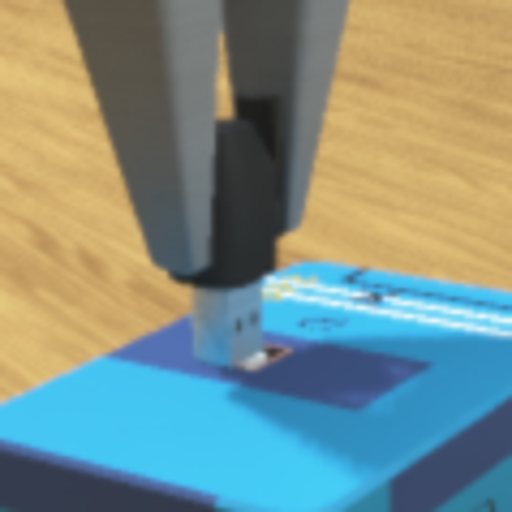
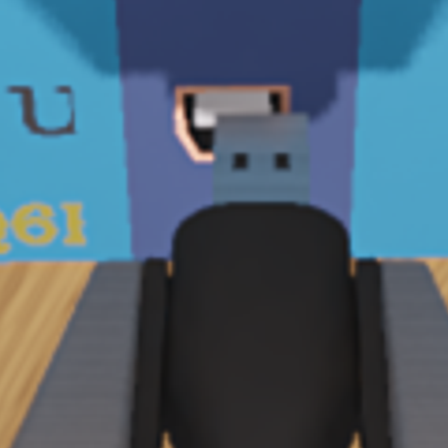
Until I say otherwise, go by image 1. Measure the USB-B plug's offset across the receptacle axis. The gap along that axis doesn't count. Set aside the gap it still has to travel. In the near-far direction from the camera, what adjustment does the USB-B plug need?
Move it farther from the camera.
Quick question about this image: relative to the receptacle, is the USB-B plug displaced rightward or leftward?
It's displaced leftward.
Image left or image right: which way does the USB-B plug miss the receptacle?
Image left
